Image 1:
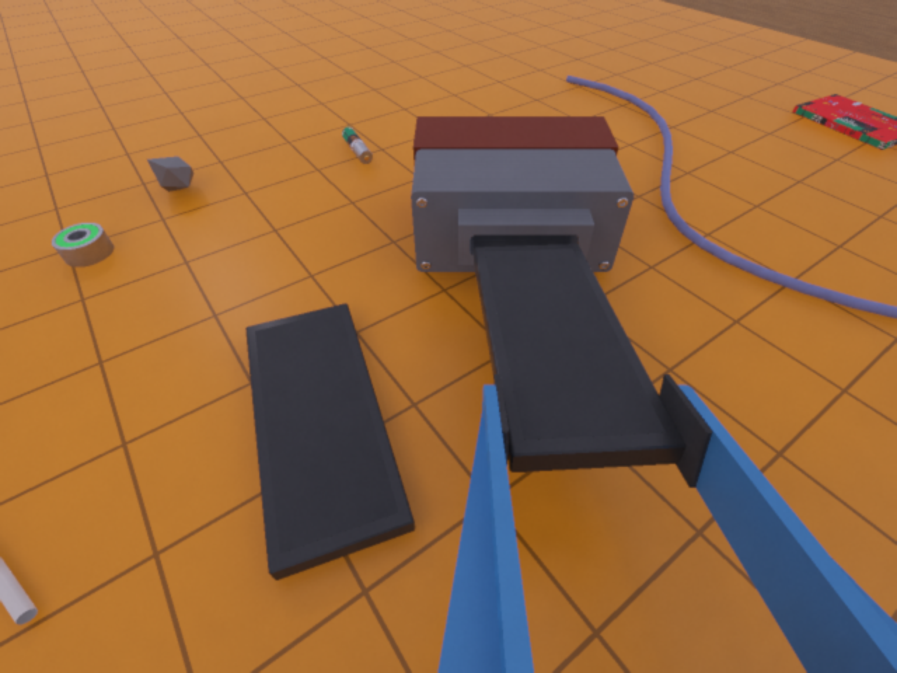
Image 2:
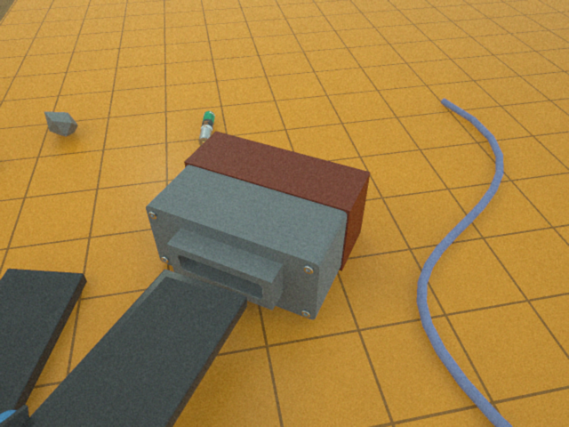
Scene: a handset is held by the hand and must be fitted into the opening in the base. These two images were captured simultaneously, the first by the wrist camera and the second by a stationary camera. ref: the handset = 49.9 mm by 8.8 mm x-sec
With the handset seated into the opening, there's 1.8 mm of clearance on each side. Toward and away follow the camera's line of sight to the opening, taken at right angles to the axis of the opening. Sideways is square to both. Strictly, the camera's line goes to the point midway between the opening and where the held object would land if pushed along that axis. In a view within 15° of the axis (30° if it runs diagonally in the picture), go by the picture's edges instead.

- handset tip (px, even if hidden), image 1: (525, 253)
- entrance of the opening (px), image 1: (523, 245)
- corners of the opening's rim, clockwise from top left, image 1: (470, 235), (579, 235), (575, 255), (470, 255)
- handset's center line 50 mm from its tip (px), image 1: (547, 315)
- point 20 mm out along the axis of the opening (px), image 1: (527, 271)
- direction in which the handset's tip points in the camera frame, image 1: [-0.06, -0.63, 0.77]
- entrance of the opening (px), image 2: (219, 276)
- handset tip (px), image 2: (205, 287)
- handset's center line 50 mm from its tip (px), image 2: (150, 359)
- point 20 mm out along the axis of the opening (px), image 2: (199, 303)
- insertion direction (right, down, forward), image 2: [0.42, -0.62, 0.66]
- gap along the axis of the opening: 12.4 mm
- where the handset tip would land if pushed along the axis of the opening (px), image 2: (217, 271)
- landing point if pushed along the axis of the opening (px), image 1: (523, 237)

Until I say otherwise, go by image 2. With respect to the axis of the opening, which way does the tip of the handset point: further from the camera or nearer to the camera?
further

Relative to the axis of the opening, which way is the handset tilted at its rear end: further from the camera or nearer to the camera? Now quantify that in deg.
nearer, 9.1°

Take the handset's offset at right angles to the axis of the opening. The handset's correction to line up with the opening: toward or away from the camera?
Away

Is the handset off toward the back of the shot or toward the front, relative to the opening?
Toward the front

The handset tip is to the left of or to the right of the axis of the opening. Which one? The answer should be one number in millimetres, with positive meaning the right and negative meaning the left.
-2.8

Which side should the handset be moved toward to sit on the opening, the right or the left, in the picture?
right

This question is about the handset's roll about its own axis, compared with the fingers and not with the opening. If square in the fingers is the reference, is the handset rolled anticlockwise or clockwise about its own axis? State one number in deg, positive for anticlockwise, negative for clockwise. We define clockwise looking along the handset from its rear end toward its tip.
0.3

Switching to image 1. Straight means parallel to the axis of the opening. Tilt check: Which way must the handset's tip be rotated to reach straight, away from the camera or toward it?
The tip must be rotated 7.5° toward the camera.

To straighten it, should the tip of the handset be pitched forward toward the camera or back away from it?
The tip should be pitched forward toward the camera.
